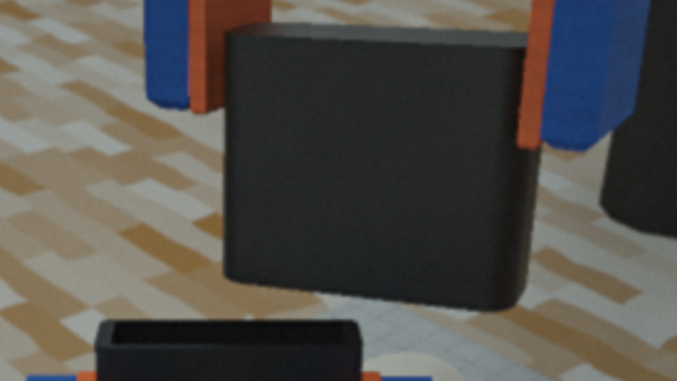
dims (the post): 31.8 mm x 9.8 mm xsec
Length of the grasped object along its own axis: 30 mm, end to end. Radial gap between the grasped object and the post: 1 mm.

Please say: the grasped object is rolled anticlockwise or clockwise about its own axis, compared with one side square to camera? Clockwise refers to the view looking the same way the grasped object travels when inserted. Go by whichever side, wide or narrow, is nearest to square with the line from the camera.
Clockwise
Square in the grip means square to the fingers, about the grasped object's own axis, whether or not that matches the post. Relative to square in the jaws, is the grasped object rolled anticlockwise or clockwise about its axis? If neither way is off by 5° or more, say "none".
Anticlockwise
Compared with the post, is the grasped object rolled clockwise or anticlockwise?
Clockwise
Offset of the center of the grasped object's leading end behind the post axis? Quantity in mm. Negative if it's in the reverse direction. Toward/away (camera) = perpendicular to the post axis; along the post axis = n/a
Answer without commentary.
11
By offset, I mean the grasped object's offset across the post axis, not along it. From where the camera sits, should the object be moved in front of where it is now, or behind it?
in front
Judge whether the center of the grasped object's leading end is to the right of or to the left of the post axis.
Right
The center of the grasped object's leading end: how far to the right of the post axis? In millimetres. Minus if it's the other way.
17
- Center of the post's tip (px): (228, 332)
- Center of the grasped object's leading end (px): (372, 281)
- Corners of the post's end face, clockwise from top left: (100, 318), (357, 318), (365, 347), (92, 347)
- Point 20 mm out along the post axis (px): (229, 165)
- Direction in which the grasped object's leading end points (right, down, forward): [0.00, 0.90, 0.43]
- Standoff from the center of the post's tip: 3 mm
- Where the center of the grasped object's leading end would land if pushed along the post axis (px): (370, 304)
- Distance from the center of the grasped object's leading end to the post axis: 21 mm
